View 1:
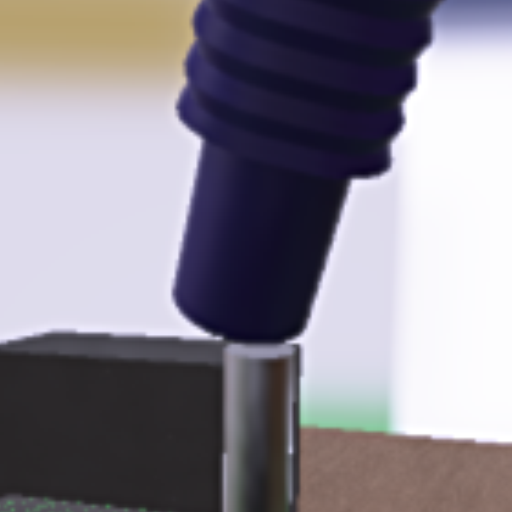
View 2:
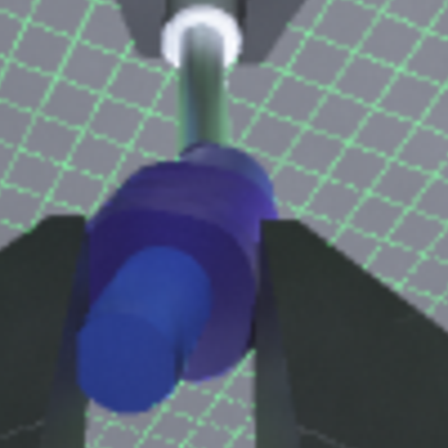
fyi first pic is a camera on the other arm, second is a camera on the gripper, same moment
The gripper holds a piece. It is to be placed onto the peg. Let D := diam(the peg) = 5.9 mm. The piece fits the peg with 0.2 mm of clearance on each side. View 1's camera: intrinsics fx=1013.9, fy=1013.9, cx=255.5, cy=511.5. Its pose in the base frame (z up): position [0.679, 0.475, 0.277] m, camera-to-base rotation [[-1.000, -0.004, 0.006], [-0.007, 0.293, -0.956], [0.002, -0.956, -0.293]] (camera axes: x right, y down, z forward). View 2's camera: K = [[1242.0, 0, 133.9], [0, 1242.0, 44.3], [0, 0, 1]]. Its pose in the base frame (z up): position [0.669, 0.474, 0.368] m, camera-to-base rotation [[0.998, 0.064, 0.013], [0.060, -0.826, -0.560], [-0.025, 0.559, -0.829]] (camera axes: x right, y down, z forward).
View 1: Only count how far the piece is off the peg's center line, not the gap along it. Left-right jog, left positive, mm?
-1.8 mm

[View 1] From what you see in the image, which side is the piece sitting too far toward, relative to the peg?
The left

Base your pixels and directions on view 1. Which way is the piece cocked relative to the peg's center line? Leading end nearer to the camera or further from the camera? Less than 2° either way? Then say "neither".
further

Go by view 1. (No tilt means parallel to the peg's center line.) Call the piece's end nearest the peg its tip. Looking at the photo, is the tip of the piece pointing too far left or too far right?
It's pointing too far left.

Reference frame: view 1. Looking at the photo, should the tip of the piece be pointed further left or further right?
It should be pointed further right.

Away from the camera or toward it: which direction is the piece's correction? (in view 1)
Toward the camera.

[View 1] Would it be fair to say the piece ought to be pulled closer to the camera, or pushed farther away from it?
pulled
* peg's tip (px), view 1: (260, 349)
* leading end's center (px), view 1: (240, 308)
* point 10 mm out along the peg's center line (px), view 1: (262, 226)
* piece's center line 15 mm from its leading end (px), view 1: (283, 136)
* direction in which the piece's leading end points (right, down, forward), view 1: [-0.23, 0.73, 0.64]
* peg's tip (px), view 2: (204, 164)
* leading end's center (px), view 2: (219, 198)
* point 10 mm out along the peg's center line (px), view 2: (205, 220)
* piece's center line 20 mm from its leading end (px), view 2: (183, 259)
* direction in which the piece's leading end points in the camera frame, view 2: [0.23, -0.16, 0.96]
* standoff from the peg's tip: 2.9 mm
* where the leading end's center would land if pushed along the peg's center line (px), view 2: (219, 183)
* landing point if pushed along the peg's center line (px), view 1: (239, 342)
